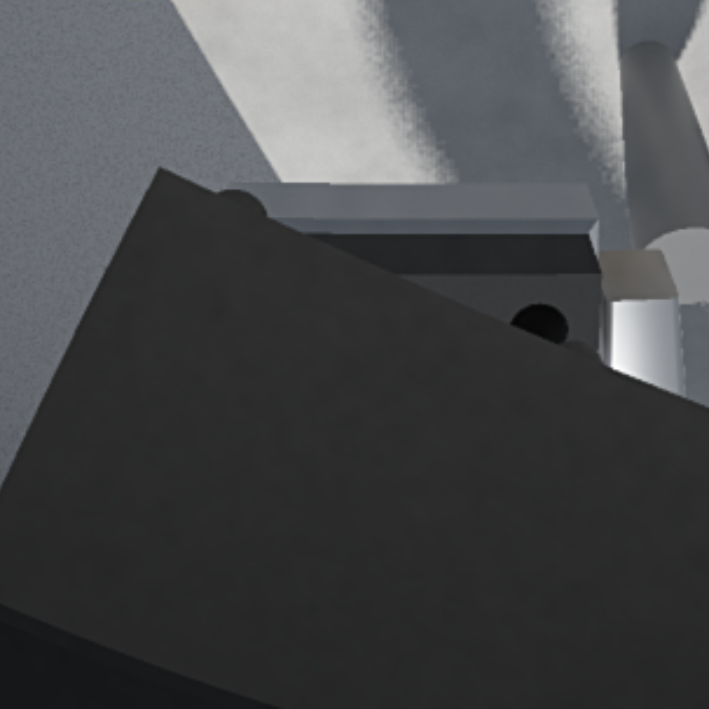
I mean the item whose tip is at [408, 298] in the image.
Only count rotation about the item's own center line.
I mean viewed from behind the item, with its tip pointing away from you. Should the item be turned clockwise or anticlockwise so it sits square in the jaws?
Anticlockwise
